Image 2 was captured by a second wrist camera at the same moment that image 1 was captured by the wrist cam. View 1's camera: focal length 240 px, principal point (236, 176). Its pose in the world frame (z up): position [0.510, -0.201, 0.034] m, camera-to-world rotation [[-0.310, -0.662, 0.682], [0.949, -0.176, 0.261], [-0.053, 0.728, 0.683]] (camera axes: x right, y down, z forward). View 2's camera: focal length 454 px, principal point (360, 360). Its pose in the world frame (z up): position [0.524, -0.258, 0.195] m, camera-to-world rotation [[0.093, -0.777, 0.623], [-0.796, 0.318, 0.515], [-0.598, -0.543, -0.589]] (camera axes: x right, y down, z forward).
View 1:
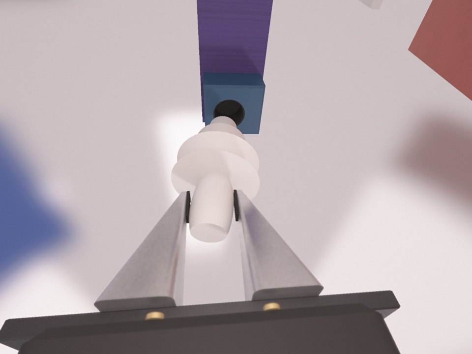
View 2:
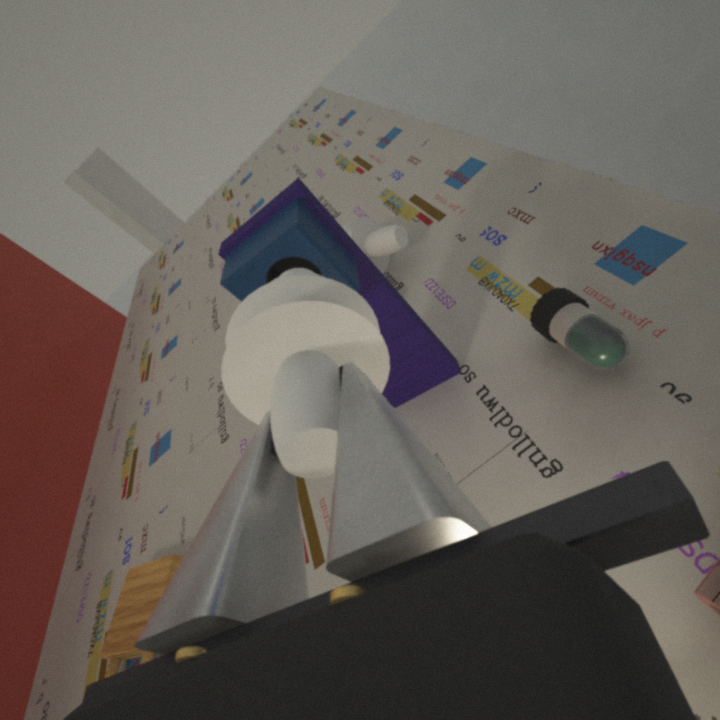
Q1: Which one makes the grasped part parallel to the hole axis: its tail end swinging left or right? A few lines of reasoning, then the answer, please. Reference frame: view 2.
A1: Tip at (299, 289)
50 mm back along its center line: (307, 369)
If it were straight, that would be at (297, 386)
The difference has a component of 9.4 px right
At about 3.44 px/mm, that's 9.4 / 3.44 = 2.7 mm
Its tail end leans asin(2.7 / 50) = 3° that way, so its tip points left
Answer: left
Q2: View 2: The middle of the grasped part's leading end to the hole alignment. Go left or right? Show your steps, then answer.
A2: Tip at (299, 289), hole at (294, 281)
Gap along the axis ≈ 13.1 mm
Pushed straight in, it lands at (299, 270)
Its miss has a component of 4.4 px right
Scale that way ≈ 2.52 px/mm
Offset = 4.4 / 2.52 = 1.7 mm
Answer: left
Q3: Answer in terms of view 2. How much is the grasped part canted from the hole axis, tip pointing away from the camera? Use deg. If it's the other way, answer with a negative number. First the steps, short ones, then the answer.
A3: Tip at (299, 289)
50 mm back along its center line: (307, 369)
If it were straight, that would be at (297, 386)
The difference has a component of 15.6 px towards the camera
At about 2.39 px/mm, that's 15.6 / 2.39 = 6.5 mm
Its tail end leans asin(6.5 / 50) = 7° that way, so its tip points away from the camera
Answer: 7
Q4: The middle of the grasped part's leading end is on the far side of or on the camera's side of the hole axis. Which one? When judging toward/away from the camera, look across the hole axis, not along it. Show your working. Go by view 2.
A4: View 2: tip at (299, 289), hole at (294, 281)
View 1: tip at (223, 127), hole at (229, 114)
Let g be the gap along the axis, d the offset away from view 2's camera, and s the offset to the right in view 2
s ≈ 1.7 mm
In view 2 it looks 2.9 mm out along the axis: 0.55 g + 0.83 d - 0.01 s = 2.9
In view 1 it looks 8.0 mm out along the axis: 0.49 g - 0.53 d - 0.69 s = 8.0
Solving: g = 13.1 mm, d = -5.2 mm
Answer: camera's side
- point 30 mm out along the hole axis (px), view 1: (232, 138)
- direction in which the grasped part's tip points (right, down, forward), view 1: [0.04, -0.72, 0.69]
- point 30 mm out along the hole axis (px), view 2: (293, 328)
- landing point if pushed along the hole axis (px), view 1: (222, 117)
